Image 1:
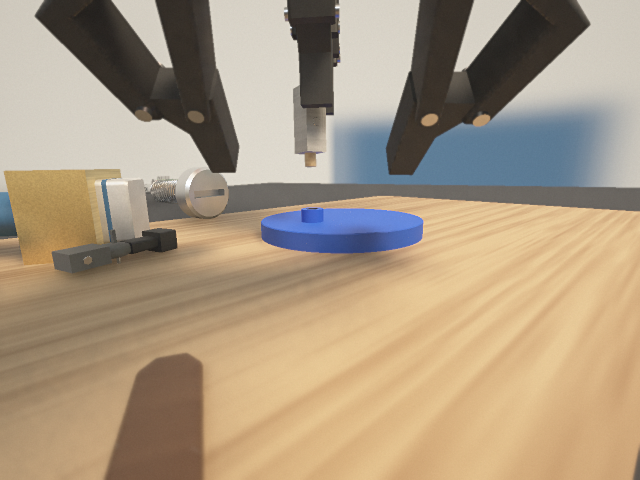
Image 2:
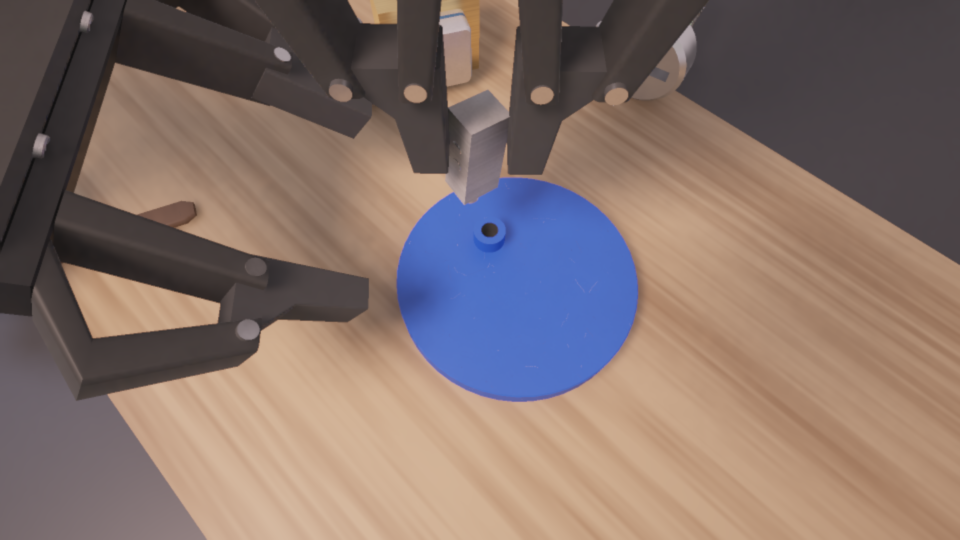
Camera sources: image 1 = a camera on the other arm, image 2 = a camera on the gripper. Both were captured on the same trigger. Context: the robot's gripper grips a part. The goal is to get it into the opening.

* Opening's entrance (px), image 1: (312, 208)
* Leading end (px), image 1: (310, 166)
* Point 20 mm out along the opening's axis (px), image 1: (311, 169)
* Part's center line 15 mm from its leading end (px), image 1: (309, 134)
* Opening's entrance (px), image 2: (489, 230)
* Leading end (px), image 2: (470, 196)
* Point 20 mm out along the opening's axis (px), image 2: (491, 198)
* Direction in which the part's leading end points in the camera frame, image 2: [-0.09, 0.44, 0.89]
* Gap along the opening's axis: 21.3 mm
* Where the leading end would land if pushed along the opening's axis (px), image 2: (470, 230)
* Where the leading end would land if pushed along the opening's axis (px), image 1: (311, 210)
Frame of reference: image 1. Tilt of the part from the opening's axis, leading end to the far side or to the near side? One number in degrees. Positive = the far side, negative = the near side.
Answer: -4.4
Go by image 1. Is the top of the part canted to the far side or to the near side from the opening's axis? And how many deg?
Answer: 4.4° to the far side
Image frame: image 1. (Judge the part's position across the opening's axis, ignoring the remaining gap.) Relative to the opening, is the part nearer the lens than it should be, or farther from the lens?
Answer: Nearer
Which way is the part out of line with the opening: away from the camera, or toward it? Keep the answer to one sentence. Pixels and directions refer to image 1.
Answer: It is out of line toward the camera.
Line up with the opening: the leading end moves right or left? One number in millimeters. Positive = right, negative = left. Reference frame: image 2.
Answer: 6.9
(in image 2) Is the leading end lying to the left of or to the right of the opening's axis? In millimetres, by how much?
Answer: 6.9 mm left
